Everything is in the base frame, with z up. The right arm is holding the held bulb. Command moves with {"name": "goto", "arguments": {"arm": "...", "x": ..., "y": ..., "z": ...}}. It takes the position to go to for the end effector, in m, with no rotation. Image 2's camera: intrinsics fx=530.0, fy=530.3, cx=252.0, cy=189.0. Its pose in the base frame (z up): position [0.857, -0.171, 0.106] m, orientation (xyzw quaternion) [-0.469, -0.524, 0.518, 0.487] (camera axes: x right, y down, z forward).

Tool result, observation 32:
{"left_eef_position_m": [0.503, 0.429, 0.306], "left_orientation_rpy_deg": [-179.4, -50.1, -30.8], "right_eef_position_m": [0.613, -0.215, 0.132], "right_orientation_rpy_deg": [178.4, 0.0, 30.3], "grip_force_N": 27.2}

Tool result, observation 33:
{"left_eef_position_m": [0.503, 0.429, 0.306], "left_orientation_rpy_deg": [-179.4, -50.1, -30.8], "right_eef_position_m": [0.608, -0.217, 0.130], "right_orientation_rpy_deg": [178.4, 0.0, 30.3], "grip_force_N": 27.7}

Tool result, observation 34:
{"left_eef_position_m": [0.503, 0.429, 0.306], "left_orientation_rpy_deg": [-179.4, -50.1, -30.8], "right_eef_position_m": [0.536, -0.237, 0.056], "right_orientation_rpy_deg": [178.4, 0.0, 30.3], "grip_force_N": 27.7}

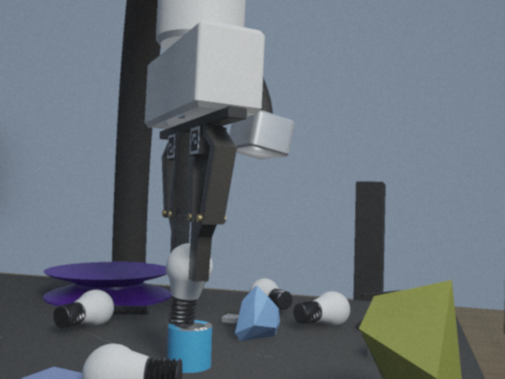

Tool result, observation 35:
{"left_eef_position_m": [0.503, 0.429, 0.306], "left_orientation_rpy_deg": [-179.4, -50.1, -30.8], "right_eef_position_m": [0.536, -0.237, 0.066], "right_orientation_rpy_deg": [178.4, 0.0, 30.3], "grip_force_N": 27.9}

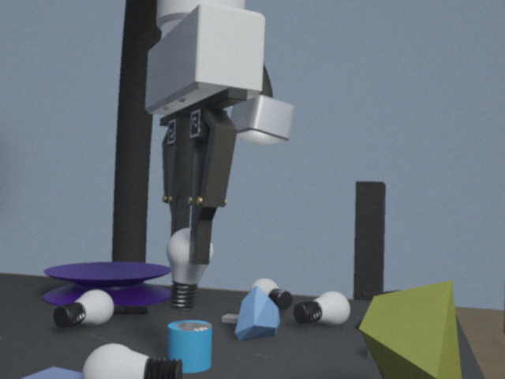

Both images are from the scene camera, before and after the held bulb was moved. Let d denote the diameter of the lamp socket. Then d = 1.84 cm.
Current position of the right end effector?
[0.536, -0.237, 0.066]
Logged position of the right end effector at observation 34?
[0.536, -0.237, 0.056]
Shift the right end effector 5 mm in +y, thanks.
{"name": "goto", "arguments": {"arm": "right", "x": 0.536, "y": -0.232, "z": 0.066}}
